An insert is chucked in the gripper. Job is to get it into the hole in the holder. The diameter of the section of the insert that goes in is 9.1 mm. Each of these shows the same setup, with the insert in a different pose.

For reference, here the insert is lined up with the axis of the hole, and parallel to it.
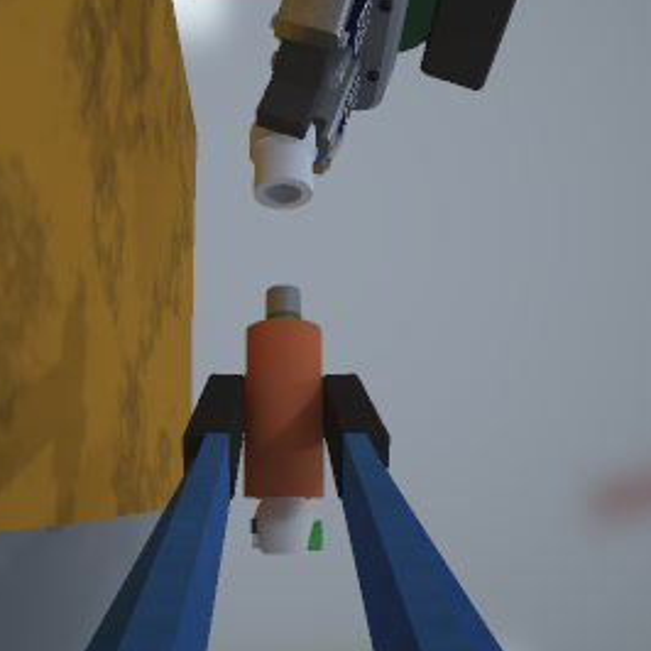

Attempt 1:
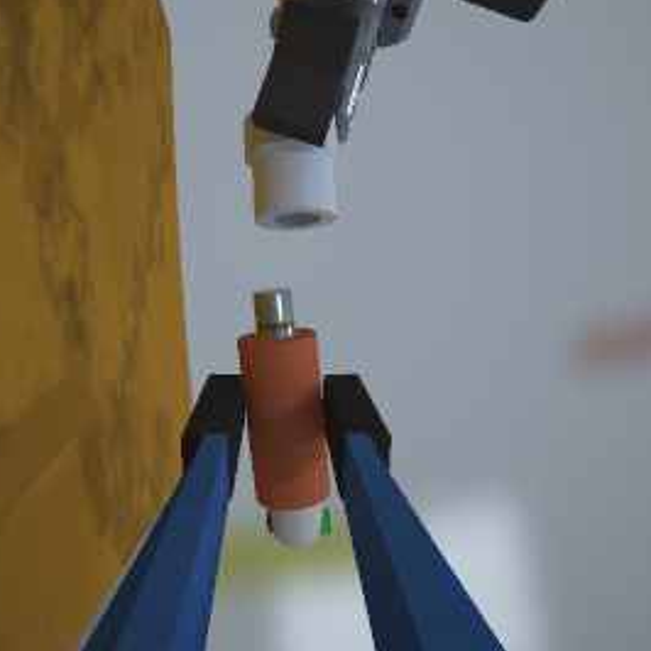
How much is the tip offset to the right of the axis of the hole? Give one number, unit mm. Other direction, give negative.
-6
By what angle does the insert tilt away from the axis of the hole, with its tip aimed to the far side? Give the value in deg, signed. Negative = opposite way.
-15
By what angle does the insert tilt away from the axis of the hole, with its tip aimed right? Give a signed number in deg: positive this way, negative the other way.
-3
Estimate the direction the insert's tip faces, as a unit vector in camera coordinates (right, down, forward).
[-0.10, -0.99, 0.00]

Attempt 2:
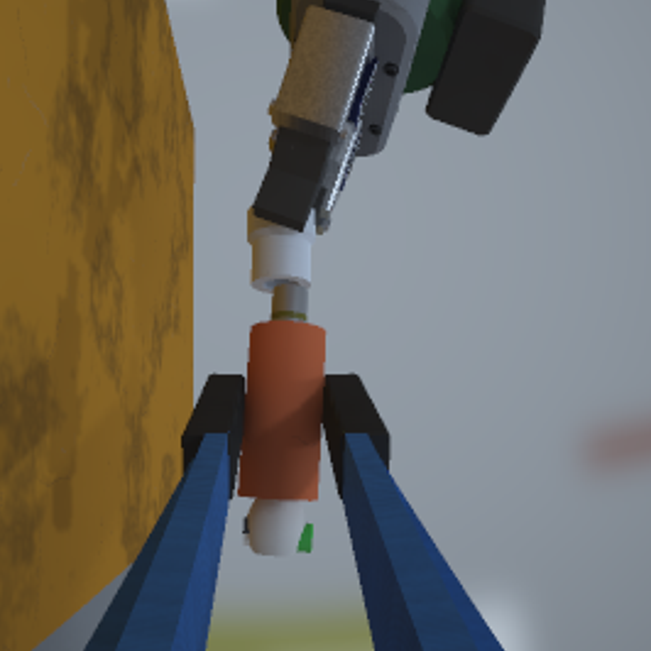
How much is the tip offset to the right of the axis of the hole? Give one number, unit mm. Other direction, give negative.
3
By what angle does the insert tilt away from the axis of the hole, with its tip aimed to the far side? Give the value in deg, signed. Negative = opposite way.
1
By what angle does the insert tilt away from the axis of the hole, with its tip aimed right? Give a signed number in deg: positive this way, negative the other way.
4
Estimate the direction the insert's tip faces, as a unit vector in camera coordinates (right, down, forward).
[0.07, -0.91, 0.41]

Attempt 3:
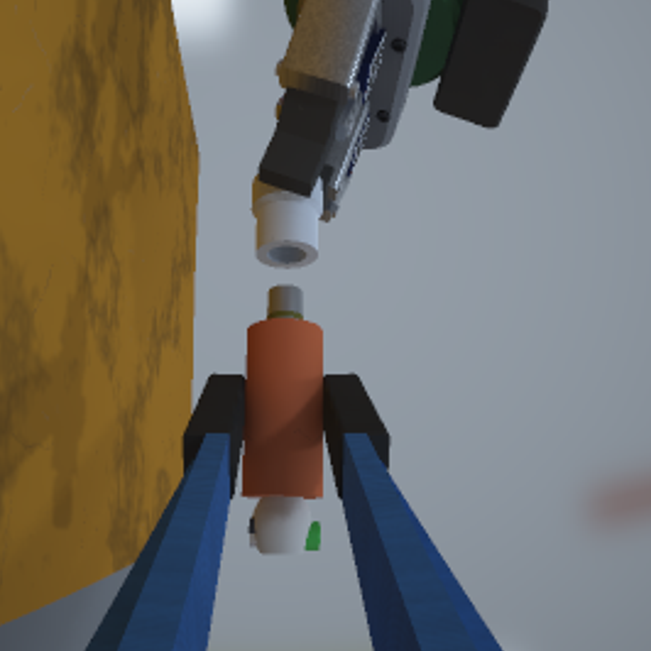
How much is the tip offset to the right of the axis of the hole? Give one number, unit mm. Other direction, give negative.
0
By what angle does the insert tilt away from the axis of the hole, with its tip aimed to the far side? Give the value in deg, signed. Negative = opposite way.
0
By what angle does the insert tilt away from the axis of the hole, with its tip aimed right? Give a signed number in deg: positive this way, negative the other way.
0
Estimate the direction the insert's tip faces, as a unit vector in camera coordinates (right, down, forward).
[0.02, -0.87, 0.49]
